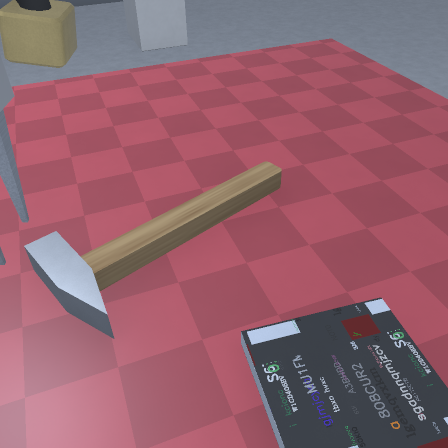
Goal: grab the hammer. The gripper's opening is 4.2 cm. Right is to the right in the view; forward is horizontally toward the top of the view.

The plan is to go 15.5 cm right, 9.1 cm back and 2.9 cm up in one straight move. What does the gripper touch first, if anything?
Nothing
